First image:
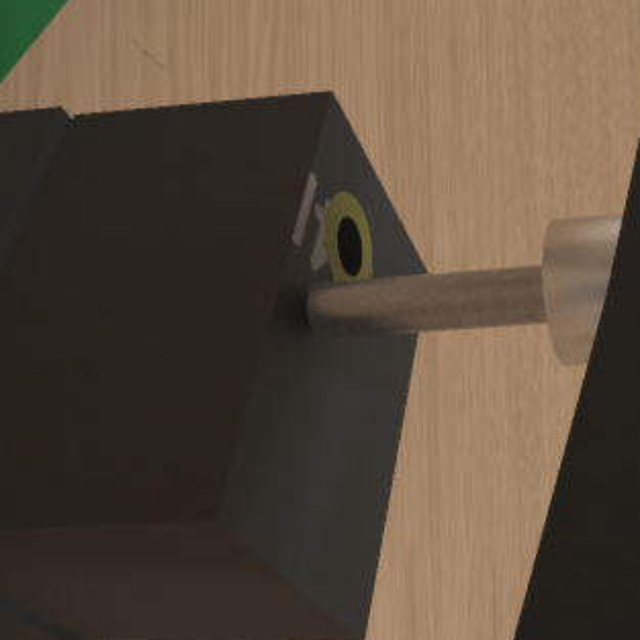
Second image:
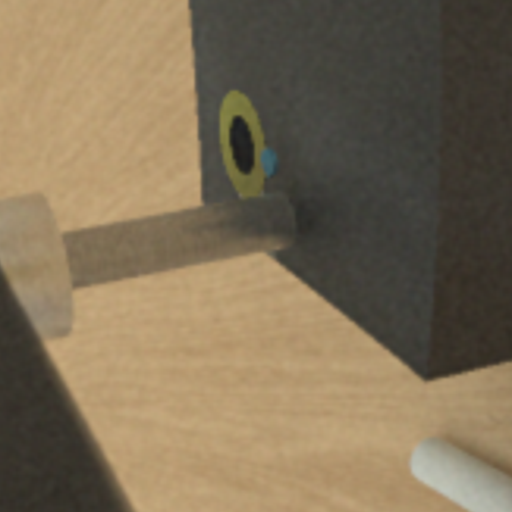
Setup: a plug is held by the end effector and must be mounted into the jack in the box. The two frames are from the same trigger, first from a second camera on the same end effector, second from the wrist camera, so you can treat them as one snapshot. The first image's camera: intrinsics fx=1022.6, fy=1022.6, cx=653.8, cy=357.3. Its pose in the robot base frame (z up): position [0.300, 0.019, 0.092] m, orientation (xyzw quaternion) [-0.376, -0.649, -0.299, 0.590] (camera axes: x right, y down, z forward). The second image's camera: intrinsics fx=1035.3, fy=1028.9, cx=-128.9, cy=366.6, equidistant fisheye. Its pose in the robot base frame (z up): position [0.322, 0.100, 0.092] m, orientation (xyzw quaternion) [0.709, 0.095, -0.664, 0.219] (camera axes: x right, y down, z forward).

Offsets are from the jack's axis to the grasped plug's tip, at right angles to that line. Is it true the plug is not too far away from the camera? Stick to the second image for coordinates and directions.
Yes
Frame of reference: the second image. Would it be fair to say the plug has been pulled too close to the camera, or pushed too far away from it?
pulled
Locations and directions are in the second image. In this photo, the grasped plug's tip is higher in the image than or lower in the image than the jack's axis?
lower
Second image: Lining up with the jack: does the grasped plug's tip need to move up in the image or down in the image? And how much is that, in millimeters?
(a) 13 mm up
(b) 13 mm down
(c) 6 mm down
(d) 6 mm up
d
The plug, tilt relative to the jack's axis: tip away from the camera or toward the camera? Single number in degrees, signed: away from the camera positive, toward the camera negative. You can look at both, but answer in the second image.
0
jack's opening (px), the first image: (349, 246)
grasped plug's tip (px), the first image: (312, 311)
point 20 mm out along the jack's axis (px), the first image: (603, 228)
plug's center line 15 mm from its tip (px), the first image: (518, 296)
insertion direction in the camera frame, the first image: [-0.99, 0.06, 0.12]
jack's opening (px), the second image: (242, 145)
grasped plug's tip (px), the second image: (291, 218)
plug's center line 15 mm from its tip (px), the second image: (94, 255)
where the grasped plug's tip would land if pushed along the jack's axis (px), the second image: (293, 217)
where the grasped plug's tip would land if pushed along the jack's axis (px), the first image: (310, 312)
